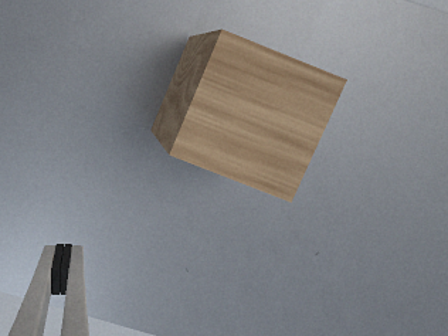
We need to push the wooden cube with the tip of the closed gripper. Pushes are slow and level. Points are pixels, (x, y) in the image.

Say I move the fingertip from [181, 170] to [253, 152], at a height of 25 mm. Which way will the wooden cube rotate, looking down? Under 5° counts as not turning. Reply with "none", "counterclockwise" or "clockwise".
counterclockwise
